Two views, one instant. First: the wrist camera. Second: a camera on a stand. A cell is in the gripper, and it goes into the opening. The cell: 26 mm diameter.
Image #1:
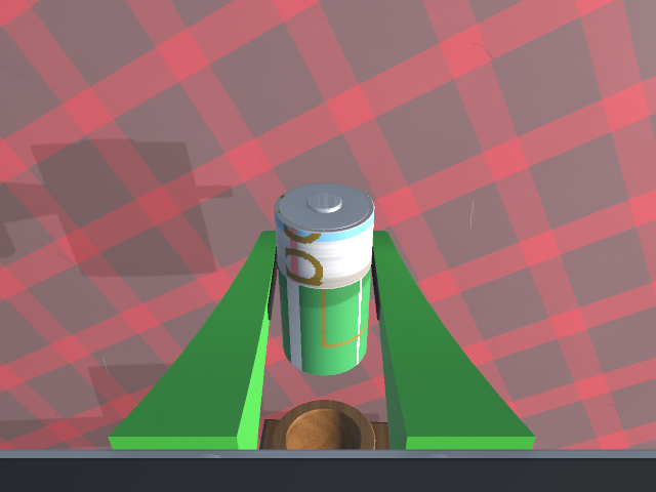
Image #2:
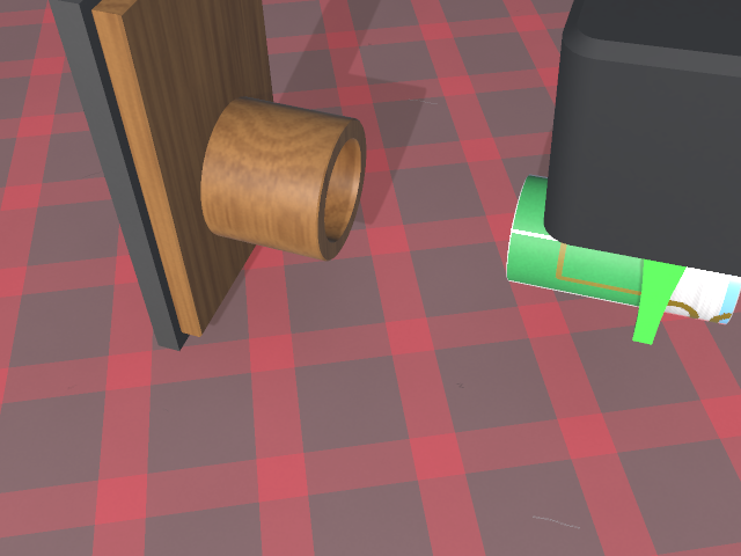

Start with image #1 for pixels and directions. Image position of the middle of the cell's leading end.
(324, 344)
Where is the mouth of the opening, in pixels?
(323, 438)
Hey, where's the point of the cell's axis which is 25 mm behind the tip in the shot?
(324, 281)
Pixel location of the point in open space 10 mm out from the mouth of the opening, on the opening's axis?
(323, 418)
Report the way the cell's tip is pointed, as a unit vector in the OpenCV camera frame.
[0.00, 0.83, 0.56]
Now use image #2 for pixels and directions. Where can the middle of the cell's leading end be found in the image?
(518, 227)
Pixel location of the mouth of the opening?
(343, 190)
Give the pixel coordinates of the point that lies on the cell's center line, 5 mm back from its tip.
(538, 231)
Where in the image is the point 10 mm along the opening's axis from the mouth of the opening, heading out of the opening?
(380, 199)
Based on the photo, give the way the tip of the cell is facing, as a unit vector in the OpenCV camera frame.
[-0.94, -0.20, 0.28]
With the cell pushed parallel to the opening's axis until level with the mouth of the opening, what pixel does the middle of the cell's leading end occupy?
(341, 189)
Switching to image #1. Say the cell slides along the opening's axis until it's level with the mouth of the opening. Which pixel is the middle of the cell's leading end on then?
(326, 441)
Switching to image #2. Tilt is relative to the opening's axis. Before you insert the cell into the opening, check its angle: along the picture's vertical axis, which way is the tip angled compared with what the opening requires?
Down
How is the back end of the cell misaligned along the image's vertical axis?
Tilted up
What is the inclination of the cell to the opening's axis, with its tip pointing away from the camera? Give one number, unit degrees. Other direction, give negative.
3
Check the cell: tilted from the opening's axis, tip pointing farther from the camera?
yes
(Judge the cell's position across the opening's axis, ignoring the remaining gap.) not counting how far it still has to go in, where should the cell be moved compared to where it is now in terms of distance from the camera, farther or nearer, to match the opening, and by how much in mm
farther, 2.0 mm
